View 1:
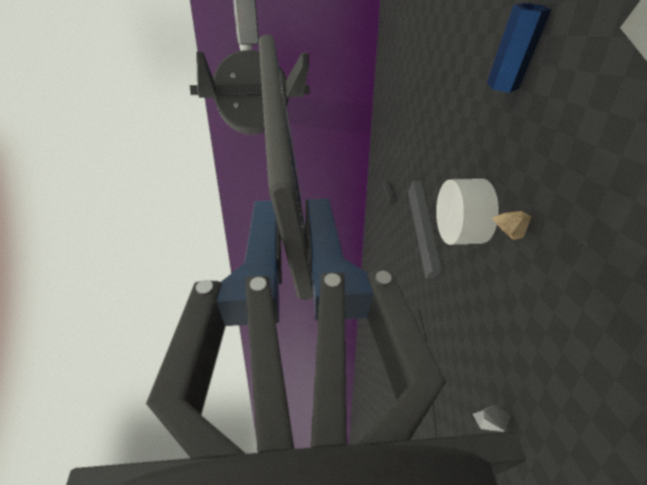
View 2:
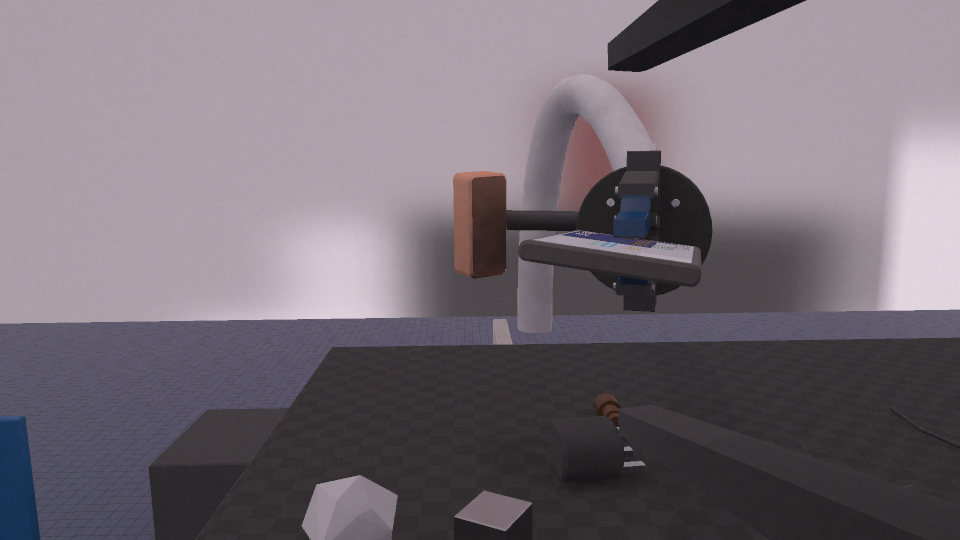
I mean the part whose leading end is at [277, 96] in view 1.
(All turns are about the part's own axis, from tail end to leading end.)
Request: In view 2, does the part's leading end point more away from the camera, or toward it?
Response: toward

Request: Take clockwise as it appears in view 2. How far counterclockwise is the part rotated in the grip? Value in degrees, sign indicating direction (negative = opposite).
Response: -7
